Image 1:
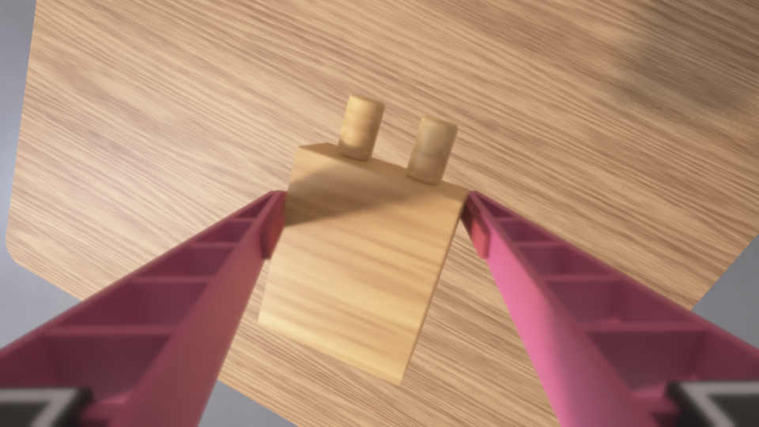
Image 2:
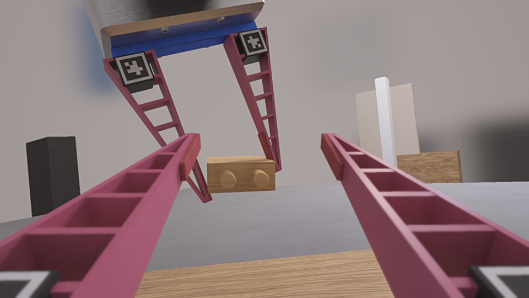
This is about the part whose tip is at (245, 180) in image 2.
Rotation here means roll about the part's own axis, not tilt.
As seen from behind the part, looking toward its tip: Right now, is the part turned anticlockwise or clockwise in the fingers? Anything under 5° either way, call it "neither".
anticlockwise
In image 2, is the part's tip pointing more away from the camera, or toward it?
toward
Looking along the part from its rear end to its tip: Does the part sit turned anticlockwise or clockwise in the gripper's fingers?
anticlockwise
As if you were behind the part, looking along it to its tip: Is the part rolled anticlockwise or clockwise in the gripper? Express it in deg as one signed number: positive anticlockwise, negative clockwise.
18
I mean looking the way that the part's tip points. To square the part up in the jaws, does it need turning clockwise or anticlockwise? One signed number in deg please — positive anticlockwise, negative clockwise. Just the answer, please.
-18
